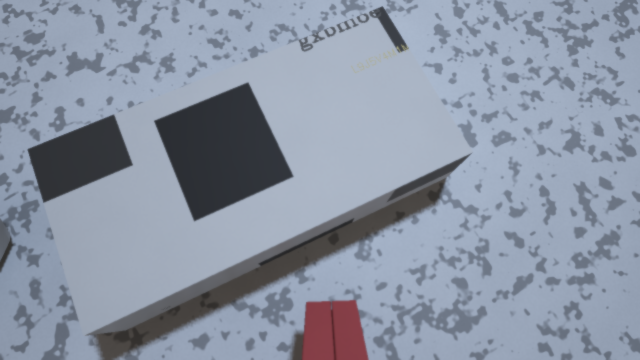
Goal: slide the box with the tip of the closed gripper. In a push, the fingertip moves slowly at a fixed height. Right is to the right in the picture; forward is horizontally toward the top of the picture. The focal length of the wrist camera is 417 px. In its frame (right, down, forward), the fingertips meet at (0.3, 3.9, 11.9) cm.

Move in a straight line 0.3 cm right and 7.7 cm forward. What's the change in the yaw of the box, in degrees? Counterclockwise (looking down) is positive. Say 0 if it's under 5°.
38
